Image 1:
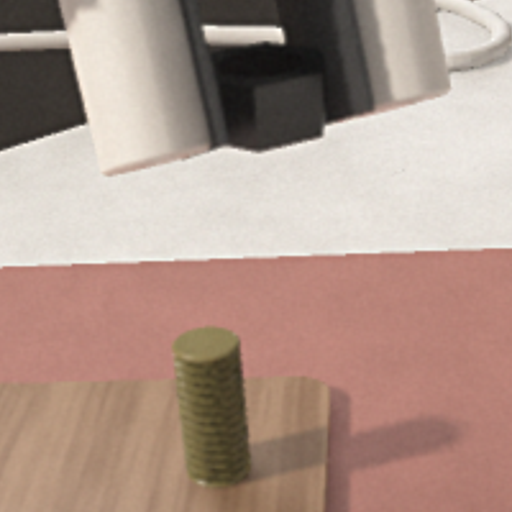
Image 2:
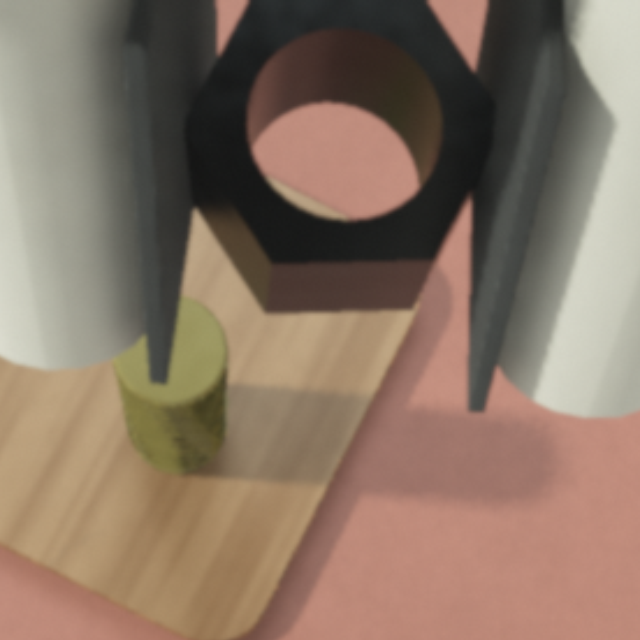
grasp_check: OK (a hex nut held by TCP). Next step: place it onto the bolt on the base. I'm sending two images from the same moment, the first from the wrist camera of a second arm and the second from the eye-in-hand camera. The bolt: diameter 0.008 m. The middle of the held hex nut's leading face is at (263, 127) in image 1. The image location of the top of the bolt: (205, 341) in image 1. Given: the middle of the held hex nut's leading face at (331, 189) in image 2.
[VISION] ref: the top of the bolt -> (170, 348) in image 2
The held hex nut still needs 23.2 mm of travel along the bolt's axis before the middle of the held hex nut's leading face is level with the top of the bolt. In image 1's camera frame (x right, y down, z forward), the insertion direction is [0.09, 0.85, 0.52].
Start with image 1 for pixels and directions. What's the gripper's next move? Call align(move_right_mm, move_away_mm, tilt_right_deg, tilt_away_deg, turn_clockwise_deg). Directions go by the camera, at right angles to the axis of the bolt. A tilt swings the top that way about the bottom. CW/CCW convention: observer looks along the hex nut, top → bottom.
align(-8.3, -2.9, -1, 2, 0)
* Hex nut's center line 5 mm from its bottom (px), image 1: (261, 80)
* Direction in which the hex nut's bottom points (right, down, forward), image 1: [0.07, 0.83, 0.55]
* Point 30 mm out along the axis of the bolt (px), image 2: (148, 110)
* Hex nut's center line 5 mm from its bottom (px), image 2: (341, 142)
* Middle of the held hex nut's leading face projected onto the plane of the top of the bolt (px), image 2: (301, 352)
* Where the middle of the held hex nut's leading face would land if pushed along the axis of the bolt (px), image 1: (277, 323)

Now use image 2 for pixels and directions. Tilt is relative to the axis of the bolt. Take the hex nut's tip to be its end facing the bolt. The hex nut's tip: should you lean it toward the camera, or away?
toward

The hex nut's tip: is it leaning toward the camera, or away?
away
